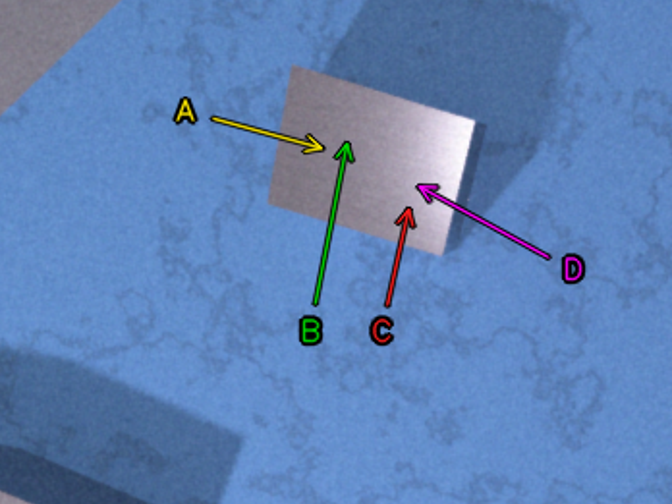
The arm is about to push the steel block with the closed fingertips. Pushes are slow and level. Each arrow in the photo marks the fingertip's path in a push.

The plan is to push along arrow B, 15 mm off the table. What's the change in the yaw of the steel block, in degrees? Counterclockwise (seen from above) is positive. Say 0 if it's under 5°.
-32
